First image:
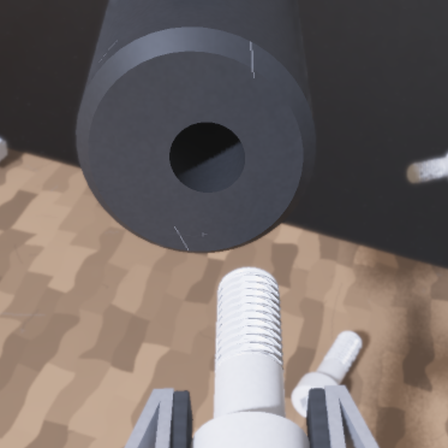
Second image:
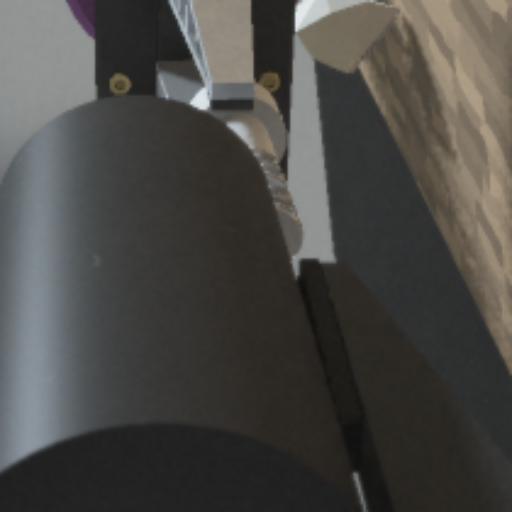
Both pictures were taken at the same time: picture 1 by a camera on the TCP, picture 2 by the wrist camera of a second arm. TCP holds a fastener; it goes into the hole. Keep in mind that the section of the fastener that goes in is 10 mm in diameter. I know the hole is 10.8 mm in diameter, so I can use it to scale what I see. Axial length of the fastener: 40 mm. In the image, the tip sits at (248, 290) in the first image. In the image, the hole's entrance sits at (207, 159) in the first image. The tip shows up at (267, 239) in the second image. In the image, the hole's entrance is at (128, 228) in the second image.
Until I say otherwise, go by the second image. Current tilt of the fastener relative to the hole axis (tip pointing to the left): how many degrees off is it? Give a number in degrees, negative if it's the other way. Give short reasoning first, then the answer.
Tip at (267, 239)
30 mm back along its center line: (238, 144)
If it were straight, that would be at (243, 145)
The difference has a component of 3.9 px to the left
At about 6.38 px/mm, that's 3.9 / 6.38 = 0.6 mm
Its back end leans asin(0.6 / 30) = 1° that way, so its tip points to the right
So: -1

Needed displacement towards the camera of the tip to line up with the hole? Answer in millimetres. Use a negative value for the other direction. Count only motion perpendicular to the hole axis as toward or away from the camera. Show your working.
The second image: tip at (267, 239), hole at (128, 228)
The first image: tip at (248, 290), hole at (207, 159)
Let g be the gap along the axis, d the offset away from the second image's camera, and s the offset to the right in the second image
s ≈ 17.6 mm
In the second image it looks -2.2 mm out along the axis: 0.48 g - 0.87 d + 0.11 s = -2.2
In the first image it looks 7.5 mm across the axis (right is positive): 1.0 d - 0.05 s = 7.5
Solving: g = 6.6 mm, d = 8.4 mm
So: +8.4
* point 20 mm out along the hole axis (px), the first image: (203, 249)
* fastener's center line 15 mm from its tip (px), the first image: (249, 359)
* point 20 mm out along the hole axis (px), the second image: (125, 160)
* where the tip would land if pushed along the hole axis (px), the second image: (274, 264)
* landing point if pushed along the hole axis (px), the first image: (248, 263)
